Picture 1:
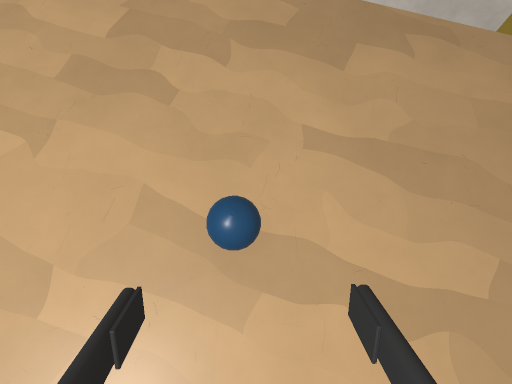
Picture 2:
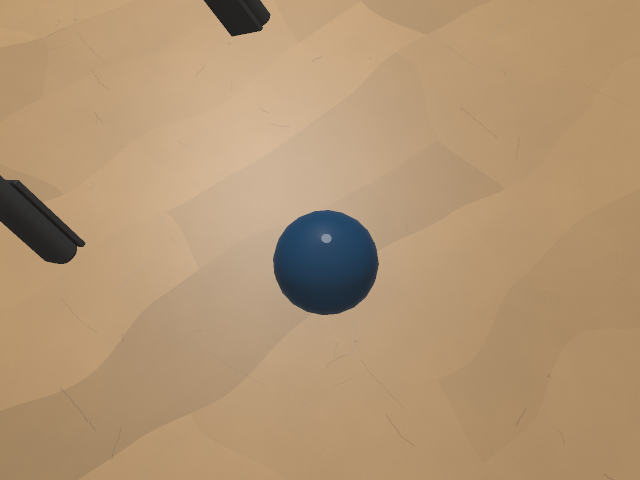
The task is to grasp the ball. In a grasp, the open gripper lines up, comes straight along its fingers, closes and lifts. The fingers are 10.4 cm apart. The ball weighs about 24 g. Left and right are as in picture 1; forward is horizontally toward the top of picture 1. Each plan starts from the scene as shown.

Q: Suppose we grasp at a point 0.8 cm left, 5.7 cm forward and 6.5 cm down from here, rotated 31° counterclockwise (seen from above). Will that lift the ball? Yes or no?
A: Yes

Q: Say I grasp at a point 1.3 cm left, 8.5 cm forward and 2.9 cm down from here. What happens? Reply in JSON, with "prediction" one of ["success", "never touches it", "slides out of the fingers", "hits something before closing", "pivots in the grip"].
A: {"prediction": "never touches it"}

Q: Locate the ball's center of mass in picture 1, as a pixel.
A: (233, 222)

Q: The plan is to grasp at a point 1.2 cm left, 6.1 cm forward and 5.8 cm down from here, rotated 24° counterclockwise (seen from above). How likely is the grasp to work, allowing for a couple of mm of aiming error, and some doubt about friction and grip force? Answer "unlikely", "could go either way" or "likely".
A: likely

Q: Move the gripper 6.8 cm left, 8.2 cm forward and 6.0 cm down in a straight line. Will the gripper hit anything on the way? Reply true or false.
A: true

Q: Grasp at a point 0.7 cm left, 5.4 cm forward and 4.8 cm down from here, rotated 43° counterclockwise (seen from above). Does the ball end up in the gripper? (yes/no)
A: no

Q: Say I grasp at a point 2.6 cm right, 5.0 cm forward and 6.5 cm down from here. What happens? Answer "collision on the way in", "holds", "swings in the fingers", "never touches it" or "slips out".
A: collision on the way in

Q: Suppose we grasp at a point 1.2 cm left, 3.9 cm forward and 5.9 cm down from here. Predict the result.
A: It slips out as the fingers close.

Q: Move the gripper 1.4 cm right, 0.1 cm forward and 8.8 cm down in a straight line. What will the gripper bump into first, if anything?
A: The table

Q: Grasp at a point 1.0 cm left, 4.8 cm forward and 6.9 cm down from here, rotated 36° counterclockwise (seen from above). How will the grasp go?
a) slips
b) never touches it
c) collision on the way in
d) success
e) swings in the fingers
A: d

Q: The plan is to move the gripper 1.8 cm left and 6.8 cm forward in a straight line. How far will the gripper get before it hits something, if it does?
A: All the way

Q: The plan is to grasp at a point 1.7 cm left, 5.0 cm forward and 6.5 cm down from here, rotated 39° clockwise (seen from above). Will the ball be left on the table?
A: No.

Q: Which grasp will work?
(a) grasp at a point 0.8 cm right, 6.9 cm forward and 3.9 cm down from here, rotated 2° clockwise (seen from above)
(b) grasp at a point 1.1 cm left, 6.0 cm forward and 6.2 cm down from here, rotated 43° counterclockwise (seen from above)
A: (b)

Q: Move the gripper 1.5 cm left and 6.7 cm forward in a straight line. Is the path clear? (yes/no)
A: yes
